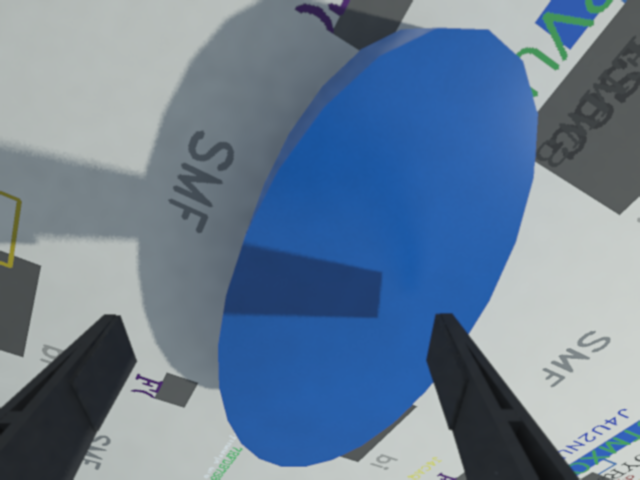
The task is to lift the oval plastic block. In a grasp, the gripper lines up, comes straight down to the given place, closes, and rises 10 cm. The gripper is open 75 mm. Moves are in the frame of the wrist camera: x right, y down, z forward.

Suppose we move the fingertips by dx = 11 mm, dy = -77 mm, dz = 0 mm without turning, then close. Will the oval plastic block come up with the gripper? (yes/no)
no
